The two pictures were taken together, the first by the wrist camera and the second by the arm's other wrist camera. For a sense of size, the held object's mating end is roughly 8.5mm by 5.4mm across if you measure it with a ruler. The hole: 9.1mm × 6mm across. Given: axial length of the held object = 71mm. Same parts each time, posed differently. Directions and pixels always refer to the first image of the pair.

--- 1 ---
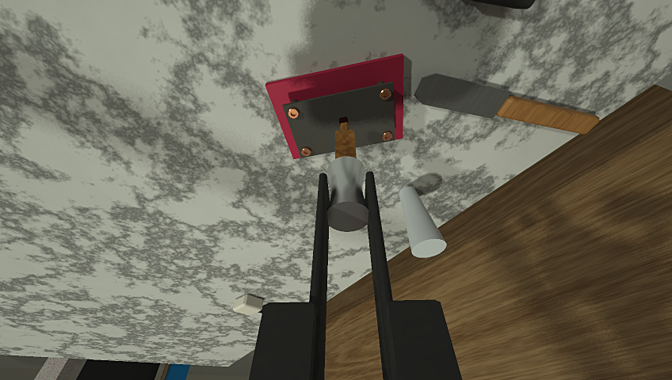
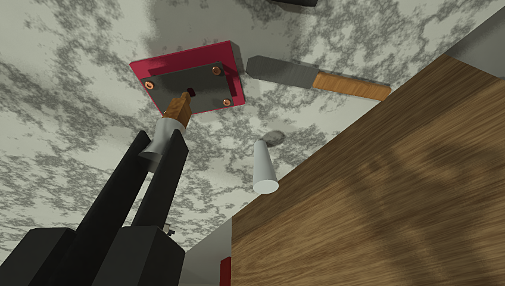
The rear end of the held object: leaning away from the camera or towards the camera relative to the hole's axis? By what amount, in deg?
0°
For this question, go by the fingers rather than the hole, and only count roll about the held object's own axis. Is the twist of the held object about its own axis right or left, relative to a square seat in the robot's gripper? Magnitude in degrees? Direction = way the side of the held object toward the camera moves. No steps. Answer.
0°
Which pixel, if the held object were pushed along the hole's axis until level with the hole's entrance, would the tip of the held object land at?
(343, 119)

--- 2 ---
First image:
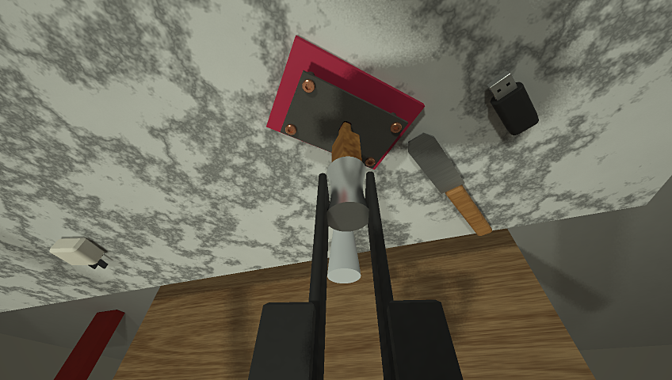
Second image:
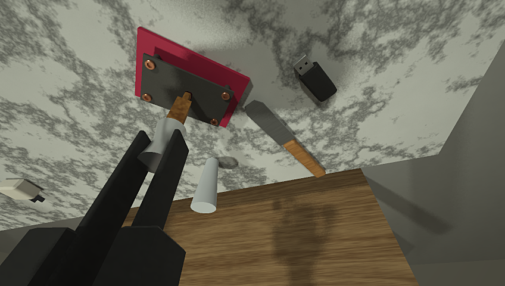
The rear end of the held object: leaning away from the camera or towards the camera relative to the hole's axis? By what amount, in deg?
0°
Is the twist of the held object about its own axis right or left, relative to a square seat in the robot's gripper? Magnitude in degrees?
Right, 29°
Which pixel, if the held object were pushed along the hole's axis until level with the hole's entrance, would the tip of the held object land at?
(344, 127)

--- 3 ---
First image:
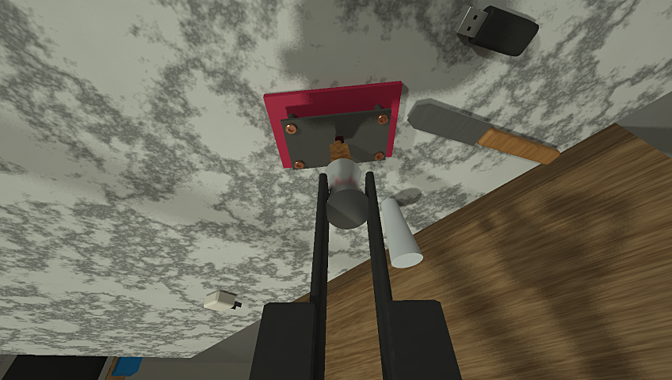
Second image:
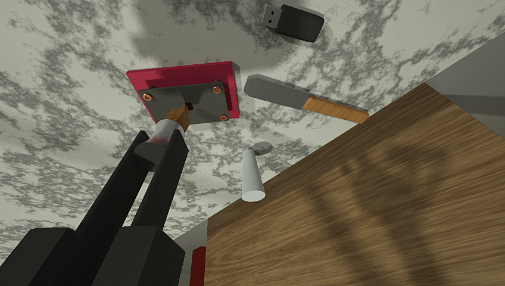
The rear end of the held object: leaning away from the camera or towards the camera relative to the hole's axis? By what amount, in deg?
Towards, 16°
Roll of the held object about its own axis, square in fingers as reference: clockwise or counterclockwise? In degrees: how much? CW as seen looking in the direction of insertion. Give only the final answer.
Counterclockwise, 1°
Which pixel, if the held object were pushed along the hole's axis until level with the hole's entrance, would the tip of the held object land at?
(336, 140)

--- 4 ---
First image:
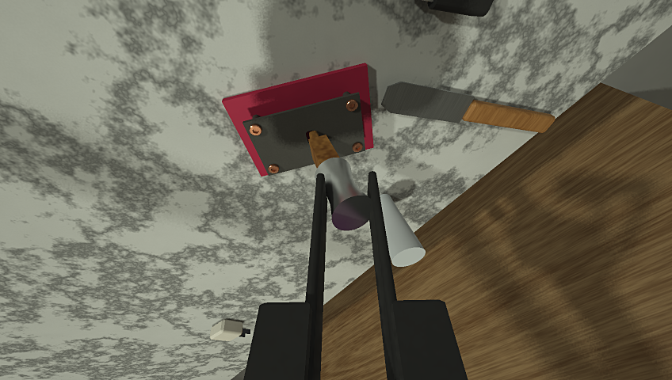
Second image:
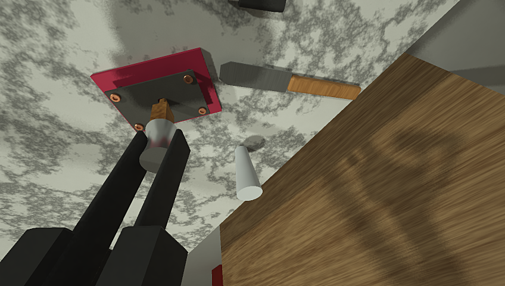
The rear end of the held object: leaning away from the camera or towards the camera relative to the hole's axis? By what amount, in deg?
Towards, 2°
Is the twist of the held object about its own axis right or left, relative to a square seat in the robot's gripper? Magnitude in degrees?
Left, 4°
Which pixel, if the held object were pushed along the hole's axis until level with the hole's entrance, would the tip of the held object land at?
(313, 136)

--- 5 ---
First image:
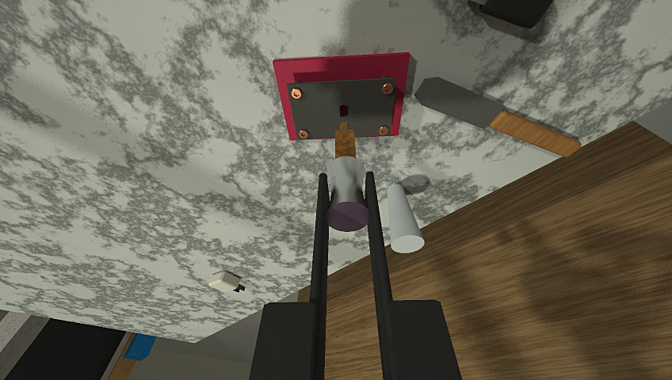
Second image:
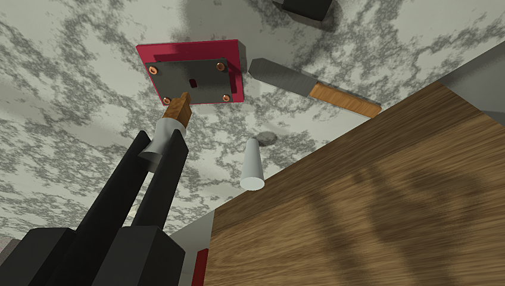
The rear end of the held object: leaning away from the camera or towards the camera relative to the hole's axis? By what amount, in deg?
0°
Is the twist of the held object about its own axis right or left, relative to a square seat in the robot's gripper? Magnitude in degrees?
0°
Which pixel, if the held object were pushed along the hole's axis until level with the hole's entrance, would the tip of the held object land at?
(344, 111)

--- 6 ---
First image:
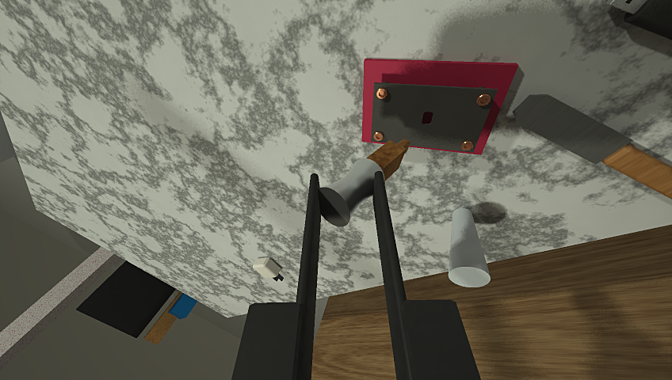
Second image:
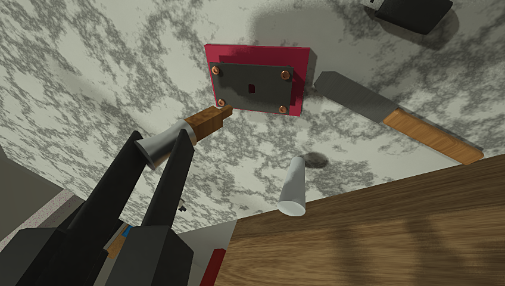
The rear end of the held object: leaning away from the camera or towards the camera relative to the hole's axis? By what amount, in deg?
Towards, 6°
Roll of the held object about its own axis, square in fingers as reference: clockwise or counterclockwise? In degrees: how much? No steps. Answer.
Clockwise, 14°
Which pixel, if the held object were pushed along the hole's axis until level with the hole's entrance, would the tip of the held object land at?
(407, 127)
